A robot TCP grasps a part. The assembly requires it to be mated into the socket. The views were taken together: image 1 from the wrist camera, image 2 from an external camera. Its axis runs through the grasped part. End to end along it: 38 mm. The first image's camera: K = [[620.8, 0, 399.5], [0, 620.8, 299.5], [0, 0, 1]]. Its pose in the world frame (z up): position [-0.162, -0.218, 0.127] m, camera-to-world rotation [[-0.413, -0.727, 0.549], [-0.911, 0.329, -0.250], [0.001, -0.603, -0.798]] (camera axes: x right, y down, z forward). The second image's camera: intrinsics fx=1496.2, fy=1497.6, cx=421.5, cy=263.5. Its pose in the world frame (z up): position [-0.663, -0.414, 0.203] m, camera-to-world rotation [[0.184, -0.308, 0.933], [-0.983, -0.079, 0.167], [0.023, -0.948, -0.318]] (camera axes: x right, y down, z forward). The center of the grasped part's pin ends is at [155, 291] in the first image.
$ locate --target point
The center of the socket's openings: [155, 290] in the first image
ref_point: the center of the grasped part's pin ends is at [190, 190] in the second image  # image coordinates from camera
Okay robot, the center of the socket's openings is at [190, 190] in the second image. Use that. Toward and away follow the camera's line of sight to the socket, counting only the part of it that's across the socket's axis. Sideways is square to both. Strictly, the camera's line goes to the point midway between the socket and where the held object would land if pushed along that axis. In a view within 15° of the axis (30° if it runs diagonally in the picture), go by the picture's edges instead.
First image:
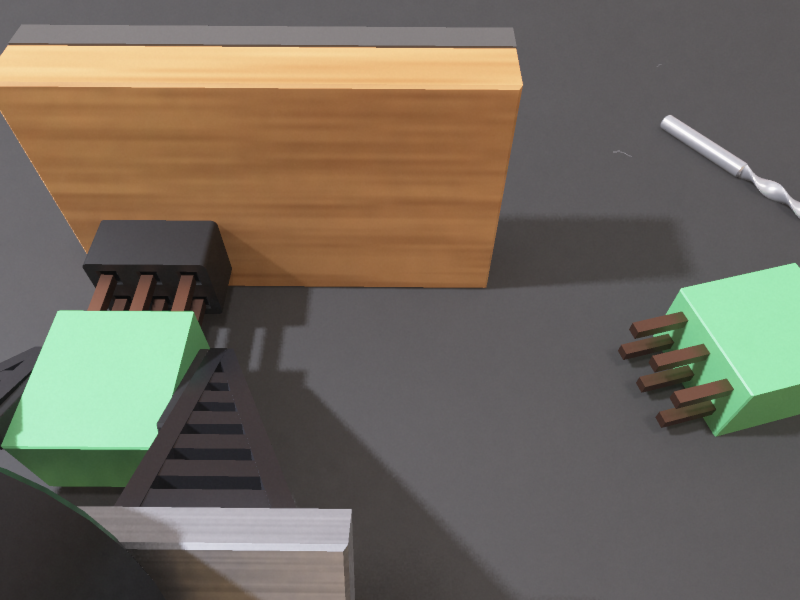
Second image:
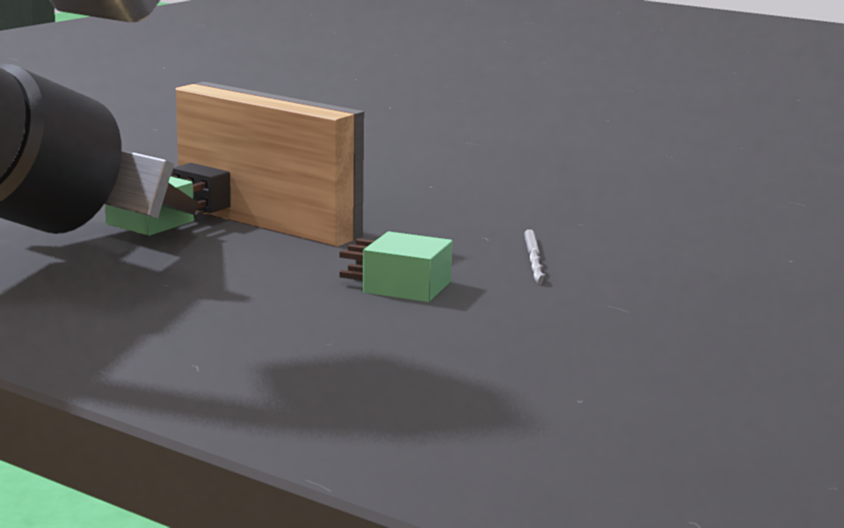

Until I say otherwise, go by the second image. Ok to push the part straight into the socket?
Yes. It's lined up and straight, so slide it straight in.
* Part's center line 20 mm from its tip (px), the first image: [128, 375]
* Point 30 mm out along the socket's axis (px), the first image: [113, 424]
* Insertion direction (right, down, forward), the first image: [0.01, -0.80, 0.60]
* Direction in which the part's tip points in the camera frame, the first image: [0.01, -0.80, 0.60]
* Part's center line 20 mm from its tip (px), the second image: [157, 200]
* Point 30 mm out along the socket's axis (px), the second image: [140, 205]
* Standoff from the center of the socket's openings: 0 mm
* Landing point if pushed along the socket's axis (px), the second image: [190, 190]
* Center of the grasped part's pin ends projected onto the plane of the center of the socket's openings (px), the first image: [155, 290]

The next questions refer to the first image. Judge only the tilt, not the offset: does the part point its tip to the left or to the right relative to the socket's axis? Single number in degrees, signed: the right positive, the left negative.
0
